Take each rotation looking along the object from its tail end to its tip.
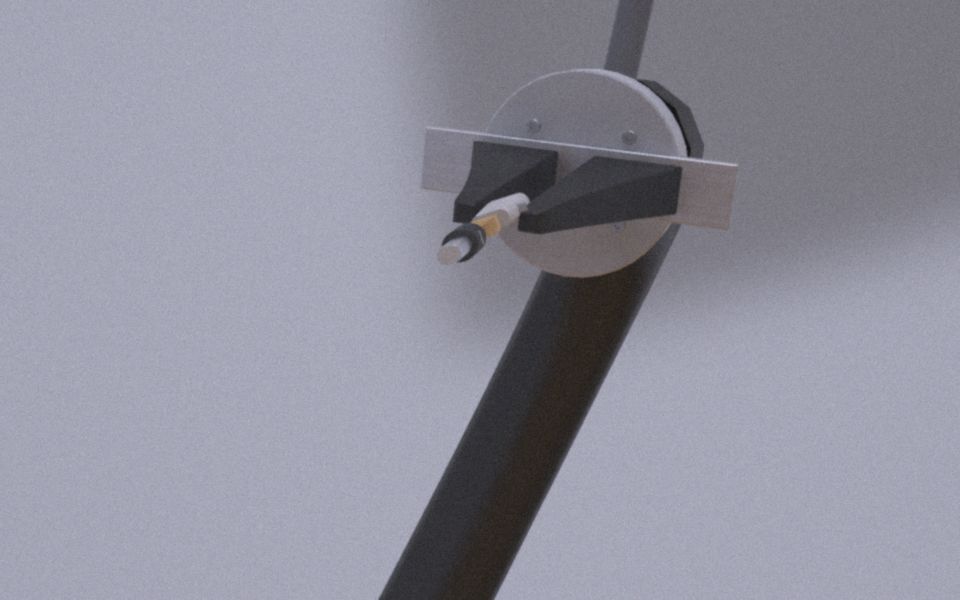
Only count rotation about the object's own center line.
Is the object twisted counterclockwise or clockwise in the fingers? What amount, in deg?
24° clockwise
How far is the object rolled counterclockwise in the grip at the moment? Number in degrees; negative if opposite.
-24
